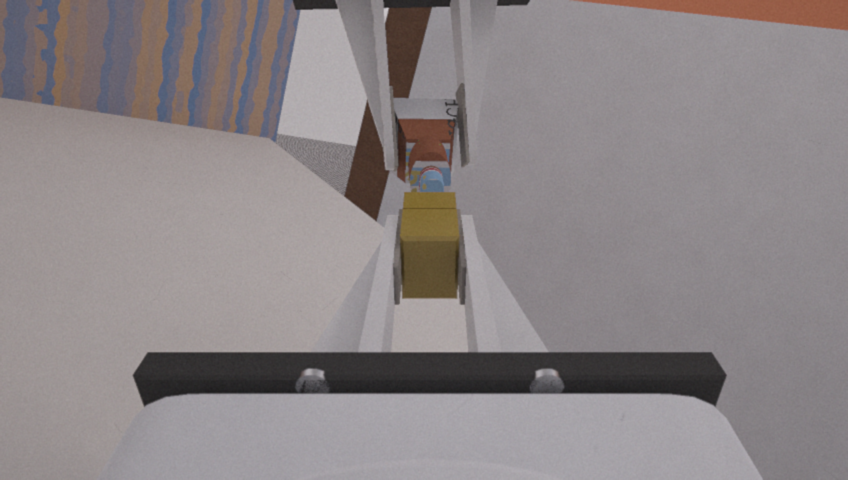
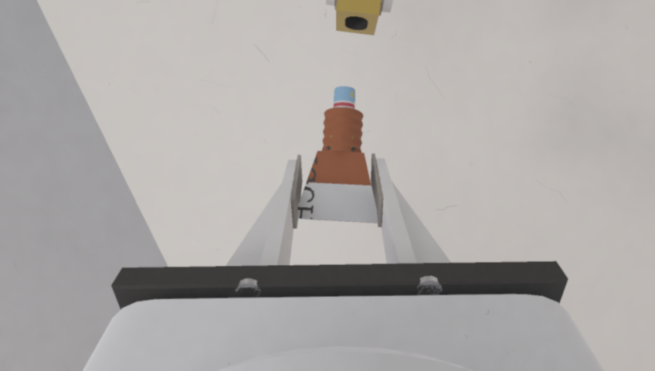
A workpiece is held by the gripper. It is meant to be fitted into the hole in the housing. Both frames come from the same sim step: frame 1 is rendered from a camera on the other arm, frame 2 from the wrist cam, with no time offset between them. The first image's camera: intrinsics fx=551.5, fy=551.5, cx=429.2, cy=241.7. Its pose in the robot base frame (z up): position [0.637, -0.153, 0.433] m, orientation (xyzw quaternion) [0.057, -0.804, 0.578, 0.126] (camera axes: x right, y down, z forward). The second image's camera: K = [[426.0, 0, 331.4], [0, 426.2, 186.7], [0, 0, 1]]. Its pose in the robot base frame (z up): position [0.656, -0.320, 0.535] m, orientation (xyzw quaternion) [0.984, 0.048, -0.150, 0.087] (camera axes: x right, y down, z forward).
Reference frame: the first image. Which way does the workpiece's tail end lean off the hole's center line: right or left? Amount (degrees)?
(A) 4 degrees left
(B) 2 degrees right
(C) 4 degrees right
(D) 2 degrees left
A

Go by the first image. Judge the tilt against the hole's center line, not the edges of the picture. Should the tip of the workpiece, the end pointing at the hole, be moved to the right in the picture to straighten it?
No

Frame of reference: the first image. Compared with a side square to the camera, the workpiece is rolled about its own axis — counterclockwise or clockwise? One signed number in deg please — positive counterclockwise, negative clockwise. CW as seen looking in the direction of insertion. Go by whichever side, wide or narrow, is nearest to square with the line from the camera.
11

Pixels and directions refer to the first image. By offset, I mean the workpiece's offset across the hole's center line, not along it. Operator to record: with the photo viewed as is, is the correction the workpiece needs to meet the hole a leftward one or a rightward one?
Leftward

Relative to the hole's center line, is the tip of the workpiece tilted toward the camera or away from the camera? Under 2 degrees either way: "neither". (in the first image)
Away

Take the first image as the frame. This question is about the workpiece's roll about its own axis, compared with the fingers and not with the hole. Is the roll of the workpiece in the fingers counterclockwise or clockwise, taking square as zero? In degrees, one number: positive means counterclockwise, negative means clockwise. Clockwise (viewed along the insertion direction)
2

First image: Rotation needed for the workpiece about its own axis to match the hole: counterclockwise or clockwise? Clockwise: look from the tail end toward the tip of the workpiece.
Clockwise

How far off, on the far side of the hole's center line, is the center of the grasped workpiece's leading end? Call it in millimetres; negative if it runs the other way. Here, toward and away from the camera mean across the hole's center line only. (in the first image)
2.2
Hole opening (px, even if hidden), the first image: (429, 221)
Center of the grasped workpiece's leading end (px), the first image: (432, 193)
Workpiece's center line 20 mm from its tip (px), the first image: (427, 164)
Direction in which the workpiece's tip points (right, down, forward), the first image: [0.07, 0.57, -0.82]
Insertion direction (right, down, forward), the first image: [0.00, 0.50, -0.86]
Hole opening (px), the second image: (356, 23)
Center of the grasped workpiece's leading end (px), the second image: (345, 91)
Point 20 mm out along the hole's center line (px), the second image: (348, 84)
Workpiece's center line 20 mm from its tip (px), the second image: (341, 151)
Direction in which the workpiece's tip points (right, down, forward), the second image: [0.06, -0.99, 0.09]
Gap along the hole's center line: 21.8 mm
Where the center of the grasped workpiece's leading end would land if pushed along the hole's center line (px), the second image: (353, 25)
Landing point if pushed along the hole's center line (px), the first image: (432, 228)

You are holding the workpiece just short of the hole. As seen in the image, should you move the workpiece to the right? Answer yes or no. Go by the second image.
Yes

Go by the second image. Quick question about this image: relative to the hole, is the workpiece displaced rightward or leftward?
It's displaced leftward.
